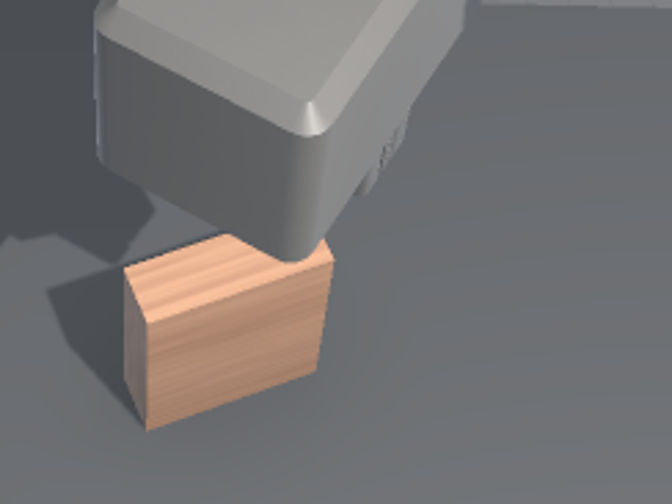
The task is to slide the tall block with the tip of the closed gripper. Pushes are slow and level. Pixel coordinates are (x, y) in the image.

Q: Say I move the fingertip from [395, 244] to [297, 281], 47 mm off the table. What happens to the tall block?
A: It slides along with almost no turn.
